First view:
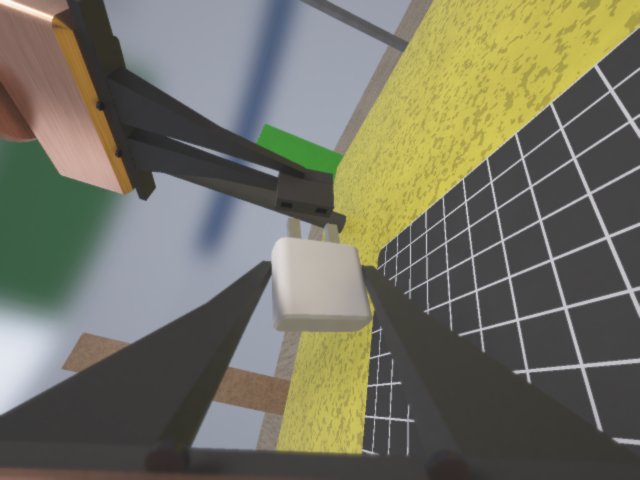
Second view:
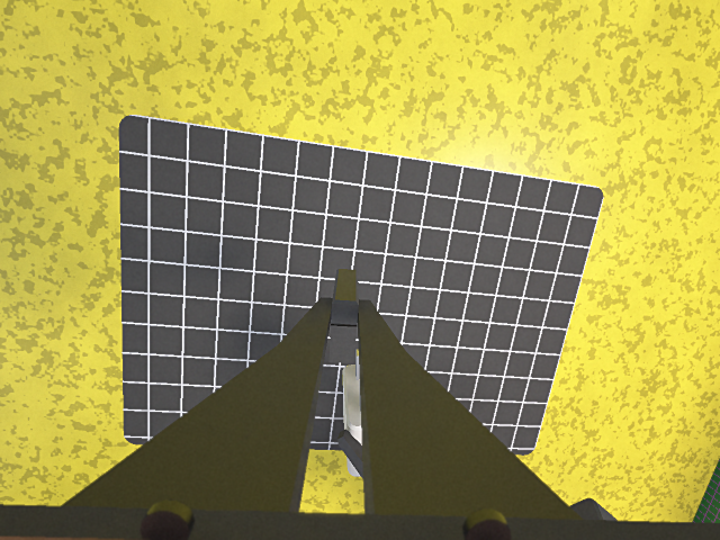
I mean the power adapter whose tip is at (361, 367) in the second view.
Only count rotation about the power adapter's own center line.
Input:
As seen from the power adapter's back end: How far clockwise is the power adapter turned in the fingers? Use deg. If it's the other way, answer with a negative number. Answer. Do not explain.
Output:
19

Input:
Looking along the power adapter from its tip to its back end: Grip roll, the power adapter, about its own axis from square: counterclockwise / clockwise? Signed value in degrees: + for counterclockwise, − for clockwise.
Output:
19

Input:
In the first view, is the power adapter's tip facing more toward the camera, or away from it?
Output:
away

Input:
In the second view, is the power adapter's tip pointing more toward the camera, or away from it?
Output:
toward
